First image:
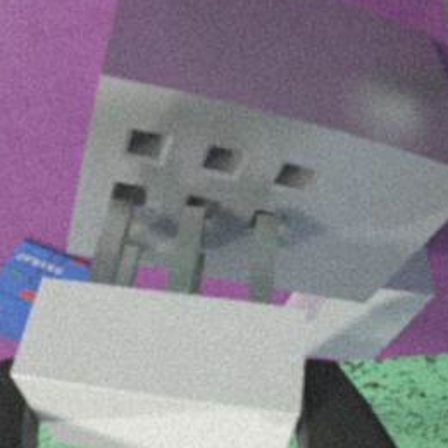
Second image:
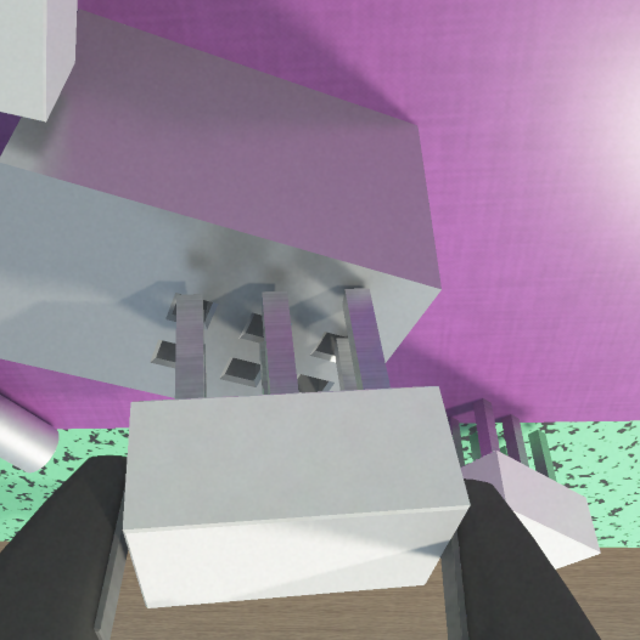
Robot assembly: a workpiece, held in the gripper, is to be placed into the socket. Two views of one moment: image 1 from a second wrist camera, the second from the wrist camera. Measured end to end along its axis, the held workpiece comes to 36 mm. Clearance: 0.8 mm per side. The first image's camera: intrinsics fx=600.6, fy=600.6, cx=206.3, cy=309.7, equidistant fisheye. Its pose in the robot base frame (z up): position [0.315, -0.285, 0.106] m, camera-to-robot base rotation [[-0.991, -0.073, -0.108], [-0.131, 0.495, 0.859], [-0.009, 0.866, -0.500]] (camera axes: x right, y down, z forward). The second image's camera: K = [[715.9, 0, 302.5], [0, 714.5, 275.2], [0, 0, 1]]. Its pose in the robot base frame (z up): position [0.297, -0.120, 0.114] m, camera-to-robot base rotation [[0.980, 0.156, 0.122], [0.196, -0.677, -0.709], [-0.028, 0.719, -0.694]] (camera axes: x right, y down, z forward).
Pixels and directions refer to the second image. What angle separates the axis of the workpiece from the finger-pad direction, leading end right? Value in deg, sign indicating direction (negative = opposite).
-8
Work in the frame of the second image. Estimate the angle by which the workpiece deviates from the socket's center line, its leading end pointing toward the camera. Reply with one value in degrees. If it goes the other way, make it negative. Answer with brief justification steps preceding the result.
If it were straight, the workpiece would be seen about 50° from end-on
It's seen about 53° from end-on
Its back end leans 53 - 50 = 3° away from the camera, so its leading end points toward the camera
=> 3
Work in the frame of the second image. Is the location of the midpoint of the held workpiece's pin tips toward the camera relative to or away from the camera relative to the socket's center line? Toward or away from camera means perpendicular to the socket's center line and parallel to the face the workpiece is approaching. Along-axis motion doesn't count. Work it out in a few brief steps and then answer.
The second image: leading end at [272, 324], socket at [254, 352]
The first image: leading end at [194, 237], socket at [211, 188]
Let g be the gap along the axis, d the offset away from the second image's camera, and s the offset to the right in the second image
s ≈ 2.5 mm
In the second image it looks -4.4 mm out along the axis: 0.79 g + 0.61 d - 0.01 s = -4.4
In the first image it looks 8.4 mm out along the axis: 0.75 g - 0.66 d - 0.02 s = 8.4
Solving: g = 2.3 mm, d = -10.2 mm
=> Toward
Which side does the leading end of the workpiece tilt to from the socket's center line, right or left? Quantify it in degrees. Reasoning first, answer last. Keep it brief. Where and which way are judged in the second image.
Leading end at [272, 324]
30 mm back along its center line: [290, 517]
If it were straight, that would be at [258, 512]
The difference has a component of 32.6 px right
At about 8.14 px/mm, that's 32.6 / 8.14 = 4.0 mm
Its back end leans asin(4.0 / 30) = 8° that way, so its leading end points left
=> Left, 8°
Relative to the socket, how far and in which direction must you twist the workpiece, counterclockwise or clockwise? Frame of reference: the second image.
Twist it 17° clockwise.
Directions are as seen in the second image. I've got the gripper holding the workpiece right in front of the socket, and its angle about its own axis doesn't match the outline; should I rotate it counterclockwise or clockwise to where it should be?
Rotate it 17° clockwise.
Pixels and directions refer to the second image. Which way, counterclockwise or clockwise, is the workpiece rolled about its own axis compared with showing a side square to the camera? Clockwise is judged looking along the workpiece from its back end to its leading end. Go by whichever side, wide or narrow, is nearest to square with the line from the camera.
Clockwise
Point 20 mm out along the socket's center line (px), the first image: [211, 295]
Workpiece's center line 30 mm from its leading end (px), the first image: [163, 397]
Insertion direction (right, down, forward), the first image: [0.01, -0.87, 0.50]
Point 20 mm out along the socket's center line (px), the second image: [243, 462]
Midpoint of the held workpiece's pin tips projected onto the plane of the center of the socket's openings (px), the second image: [273, 313]
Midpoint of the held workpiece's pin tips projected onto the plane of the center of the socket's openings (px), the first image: [195, 226]
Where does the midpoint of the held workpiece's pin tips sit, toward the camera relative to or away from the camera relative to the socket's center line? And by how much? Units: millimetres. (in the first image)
Away, 10.1 mm
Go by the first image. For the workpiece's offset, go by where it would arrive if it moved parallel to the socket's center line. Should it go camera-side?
Yes.
